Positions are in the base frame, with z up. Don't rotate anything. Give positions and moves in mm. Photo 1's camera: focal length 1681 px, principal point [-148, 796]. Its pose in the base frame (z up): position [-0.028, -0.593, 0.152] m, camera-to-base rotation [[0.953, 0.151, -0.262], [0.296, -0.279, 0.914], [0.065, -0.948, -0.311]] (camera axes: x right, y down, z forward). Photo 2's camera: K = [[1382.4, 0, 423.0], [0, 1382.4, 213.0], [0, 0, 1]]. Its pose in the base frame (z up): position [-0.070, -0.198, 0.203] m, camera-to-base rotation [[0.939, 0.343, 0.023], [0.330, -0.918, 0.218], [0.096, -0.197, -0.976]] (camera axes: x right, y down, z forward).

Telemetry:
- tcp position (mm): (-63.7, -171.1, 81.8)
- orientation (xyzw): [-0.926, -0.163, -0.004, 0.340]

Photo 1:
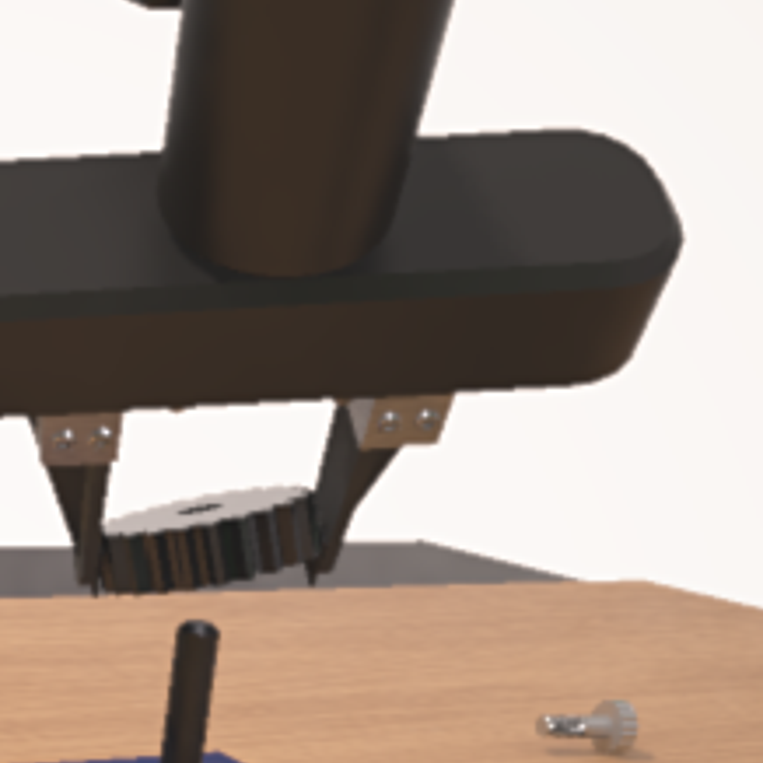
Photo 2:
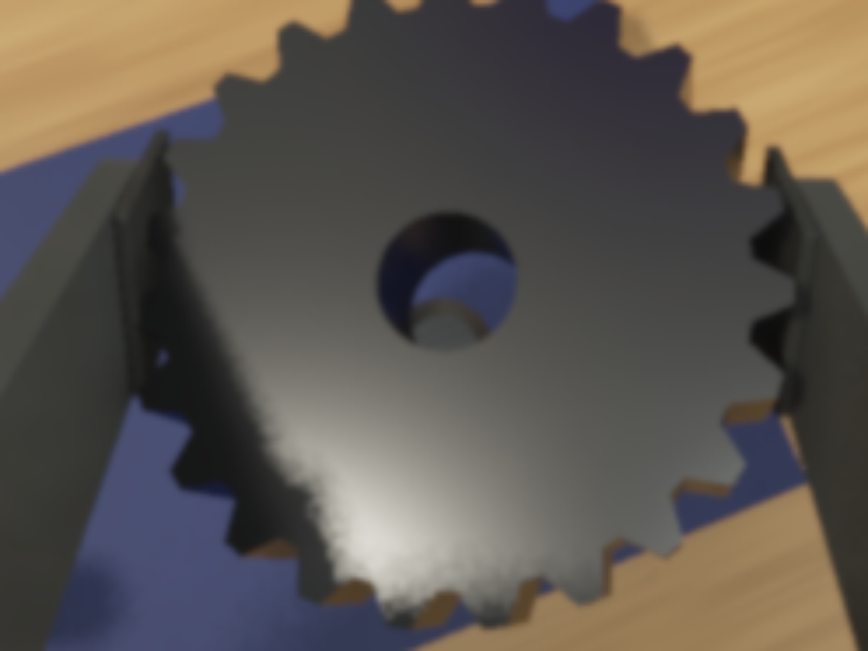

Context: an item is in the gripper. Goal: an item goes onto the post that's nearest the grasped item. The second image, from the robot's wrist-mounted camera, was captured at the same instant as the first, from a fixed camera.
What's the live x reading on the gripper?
-63.7

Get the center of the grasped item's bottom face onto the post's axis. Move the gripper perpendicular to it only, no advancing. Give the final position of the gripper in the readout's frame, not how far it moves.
(-64.3, -173.2, 81.8)
